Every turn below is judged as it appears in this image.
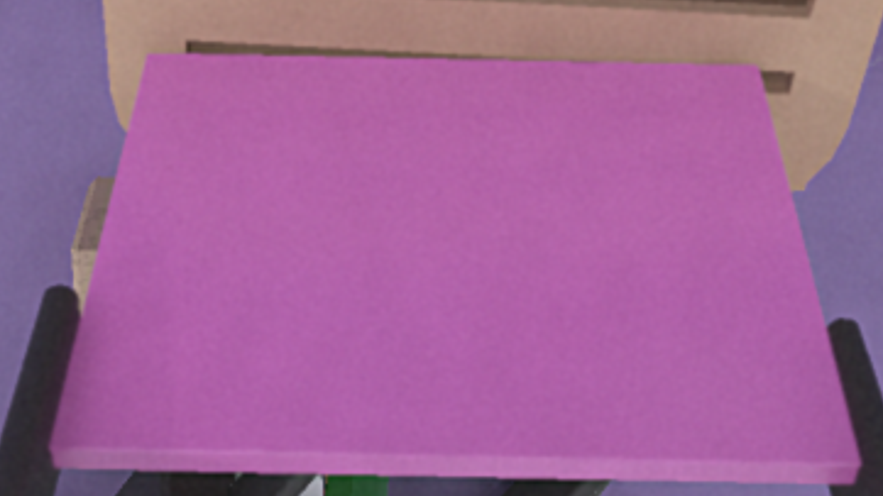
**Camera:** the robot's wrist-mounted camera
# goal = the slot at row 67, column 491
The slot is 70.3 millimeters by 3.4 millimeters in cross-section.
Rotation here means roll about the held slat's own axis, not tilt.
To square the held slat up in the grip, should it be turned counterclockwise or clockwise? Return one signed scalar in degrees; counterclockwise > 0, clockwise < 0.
-2.4

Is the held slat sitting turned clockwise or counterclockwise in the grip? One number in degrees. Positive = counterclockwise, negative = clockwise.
2.4
